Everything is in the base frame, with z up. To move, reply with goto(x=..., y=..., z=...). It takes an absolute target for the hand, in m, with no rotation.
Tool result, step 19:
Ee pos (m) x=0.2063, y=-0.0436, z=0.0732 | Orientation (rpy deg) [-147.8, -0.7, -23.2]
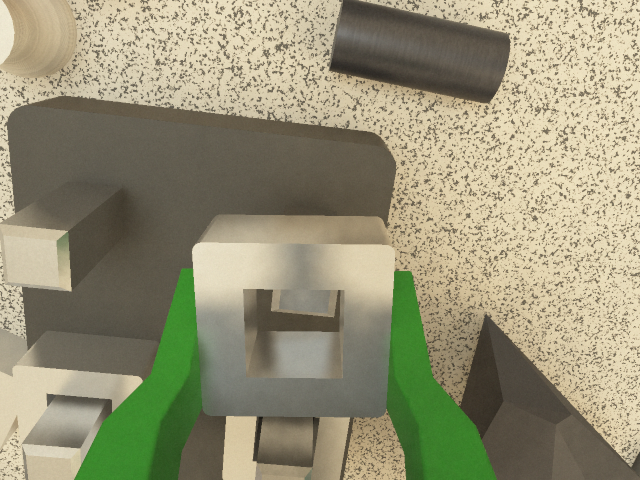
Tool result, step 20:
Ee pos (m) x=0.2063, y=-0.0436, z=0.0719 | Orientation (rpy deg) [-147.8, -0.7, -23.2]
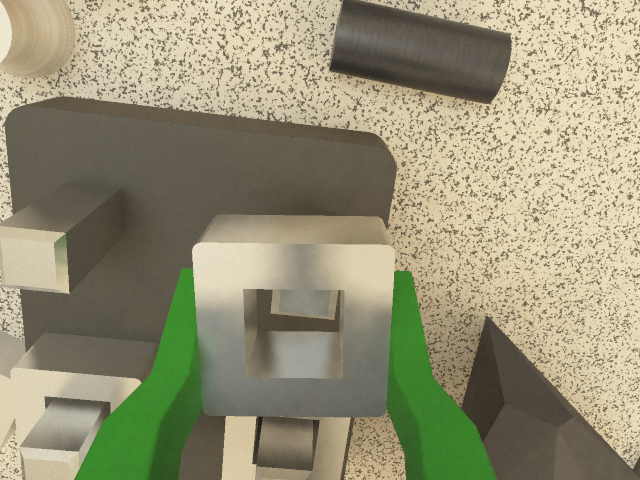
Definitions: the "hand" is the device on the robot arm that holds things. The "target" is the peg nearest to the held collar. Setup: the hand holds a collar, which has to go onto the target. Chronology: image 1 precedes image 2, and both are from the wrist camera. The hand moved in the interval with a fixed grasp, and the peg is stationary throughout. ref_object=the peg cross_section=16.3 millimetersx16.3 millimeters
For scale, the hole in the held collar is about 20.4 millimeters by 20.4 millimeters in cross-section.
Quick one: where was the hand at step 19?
x=0.2063, y=-0.0436, z=0.0732
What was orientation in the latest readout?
[-147.8, -0.7, -23.2]
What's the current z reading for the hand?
0.0719
